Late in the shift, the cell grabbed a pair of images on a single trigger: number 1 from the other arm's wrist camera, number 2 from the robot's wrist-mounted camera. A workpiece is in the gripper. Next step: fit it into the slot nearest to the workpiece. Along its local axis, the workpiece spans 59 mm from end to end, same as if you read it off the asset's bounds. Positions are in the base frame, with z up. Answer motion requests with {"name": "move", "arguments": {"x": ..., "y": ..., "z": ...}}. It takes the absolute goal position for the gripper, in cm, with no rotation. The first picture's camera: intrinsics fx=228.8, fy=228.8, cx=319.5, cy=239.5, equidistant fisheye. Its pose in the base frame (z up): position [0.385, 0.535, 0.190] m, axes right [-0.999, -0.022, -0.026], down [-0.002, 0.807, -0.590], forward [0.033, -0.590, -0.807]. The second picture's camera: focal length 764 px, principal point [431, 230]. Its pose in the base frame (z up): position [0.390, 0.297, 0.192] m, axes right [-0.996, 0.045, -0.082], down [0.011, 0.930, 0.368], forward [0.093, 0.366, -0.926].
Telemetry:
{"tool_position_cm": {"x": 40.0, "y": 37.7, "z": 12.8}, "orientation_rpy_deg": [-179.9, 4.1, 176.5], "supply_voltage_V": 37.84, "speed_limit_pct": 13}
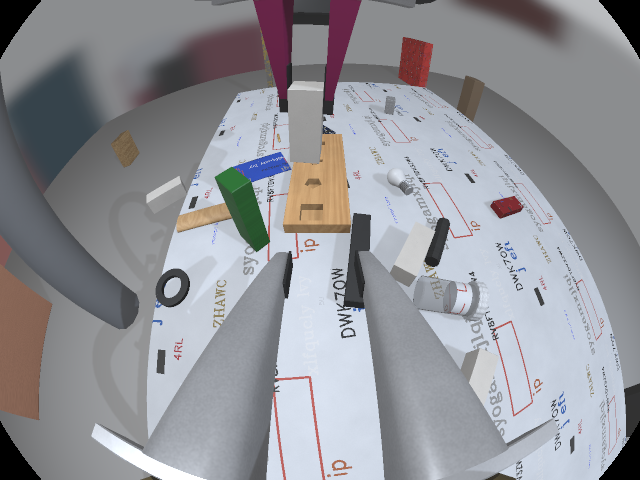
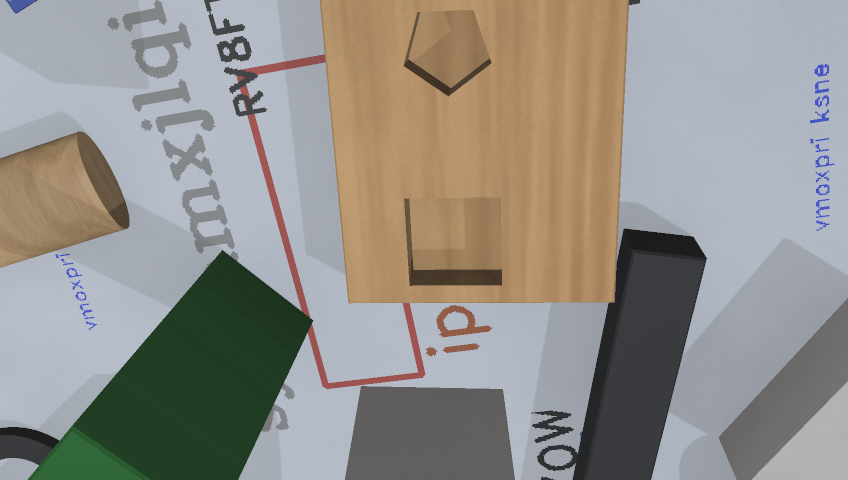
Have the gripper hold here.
{"name": "move", "arguments": {"x": 40.0, "y": 37.7, "z": 12.8}}
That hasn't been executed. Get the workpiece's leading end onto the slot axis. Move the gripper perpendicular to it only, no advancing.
{"name": "move", "arguments": {"x": 40.0, "y": 37.1, "z": 12.8}}
